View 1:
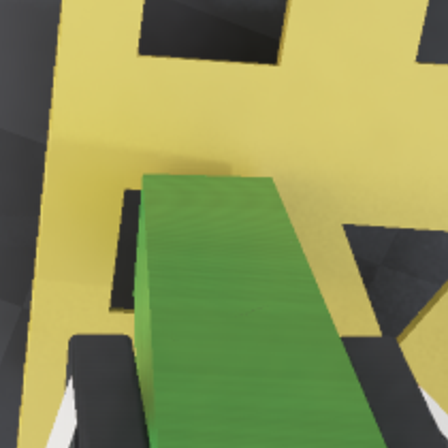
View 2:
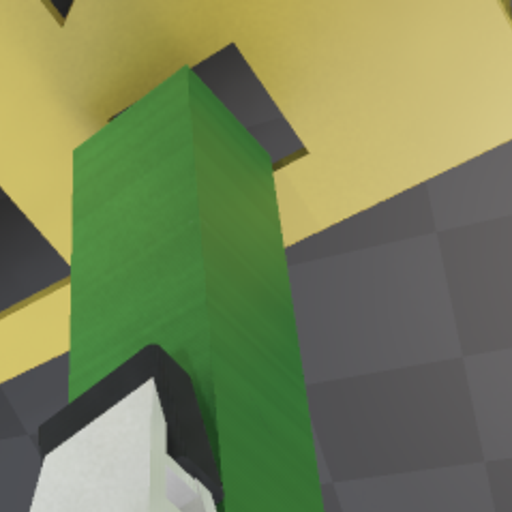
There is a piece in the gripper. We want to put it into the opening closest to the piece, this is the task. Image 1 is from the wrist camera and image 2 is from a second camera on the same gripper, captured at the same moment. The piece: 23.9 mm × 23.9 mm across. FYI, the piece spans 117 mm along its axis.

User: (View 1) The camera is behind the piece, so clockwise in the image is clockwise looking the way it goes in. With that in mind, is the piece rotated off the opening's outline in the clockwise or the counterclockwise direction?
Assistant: It's rotated off in the counterclockwise direction.
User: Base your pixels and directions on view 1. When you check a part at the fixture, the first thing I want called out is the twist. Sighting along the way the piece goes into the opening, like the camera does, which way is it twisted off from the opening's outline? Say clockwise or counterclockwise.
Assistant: counterclockwise
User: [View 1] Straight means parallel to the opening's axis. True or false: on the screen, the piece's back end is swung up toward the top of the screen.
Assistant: False
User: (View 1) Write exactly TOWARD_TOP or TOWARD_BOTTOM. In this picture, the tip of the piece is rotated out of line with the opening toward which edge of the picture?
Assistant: TOWARD_TOP
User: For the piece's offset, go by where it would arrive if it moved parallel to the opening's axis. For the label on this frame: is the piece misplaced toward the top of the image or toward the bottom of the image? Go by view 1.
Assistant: Top
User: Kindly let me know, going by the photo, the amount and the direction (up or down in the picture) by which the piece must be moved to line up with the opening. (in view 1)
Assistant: Down, 5 mm
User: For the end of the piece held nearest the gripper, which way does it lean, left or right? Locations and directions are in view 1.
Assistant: left
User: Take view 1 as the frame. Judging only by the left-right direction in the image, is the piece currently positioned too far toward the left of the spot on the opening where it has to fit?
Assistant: No
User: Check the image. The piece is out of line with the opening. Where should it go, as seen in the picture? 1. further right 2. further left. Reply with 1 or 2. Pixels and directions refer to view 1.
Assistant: 2
